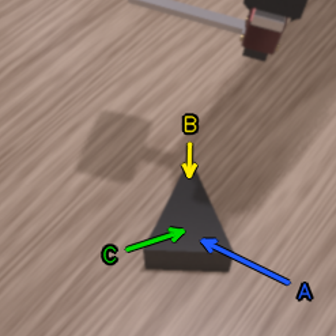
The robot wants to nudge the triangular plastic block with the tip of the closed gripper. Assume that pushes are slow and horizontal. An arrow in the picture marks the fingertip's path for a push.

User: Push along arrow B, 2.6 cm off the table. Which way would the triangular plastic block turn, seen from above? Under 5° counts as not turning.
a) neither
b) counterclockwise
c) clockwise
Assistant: a
